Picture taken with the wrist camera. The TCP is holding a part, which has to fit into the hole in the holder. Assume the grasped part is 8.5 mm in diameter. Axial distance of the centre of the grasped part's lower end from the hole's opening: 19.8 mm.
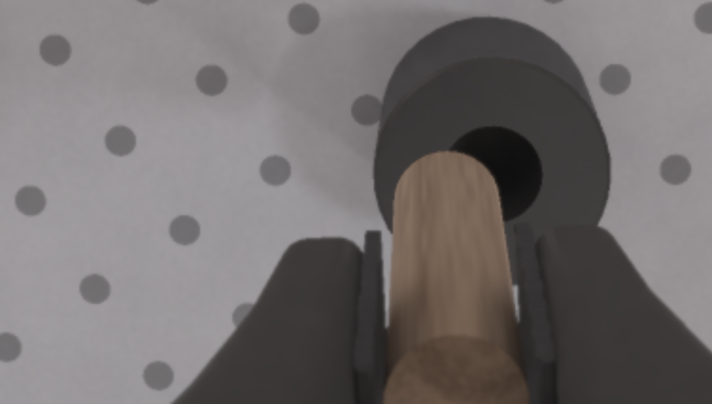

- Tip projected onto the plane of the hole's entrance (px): (446, 143)
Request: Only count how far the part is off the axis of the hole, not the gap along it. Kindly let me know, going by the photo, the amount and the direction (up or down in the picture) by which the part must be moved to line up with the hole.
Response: Down, 3.0 mm
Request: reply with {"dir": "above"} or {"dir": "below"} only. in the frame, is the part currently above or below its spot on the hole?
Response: {"dir": "above"}
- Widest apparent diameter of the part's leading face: 105 px
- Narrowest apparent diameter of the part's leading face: 101 px
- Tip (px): (446, 202)
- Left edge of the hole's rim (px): (441, 175)
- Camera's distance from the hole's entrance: 16.7 cm
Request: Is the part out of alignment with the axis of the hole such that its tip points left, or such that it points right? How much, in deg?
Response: Left, 1 deg
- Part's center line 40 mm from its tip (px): (456, 396)
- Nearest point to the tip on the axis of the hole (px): (498, 238)
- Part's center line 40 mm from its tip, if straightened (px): (448, 387)
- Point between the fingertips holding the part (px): (451, 307)
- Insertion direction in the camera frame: [0.00, -0.17, 0.99]
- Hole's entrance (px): (492, 175)
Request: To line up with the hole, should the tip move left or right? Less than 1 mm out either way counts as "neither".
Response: Right
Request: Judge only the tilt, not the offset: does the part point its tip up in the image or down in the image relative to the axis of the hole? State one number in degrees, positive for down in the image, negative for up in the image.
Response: -1
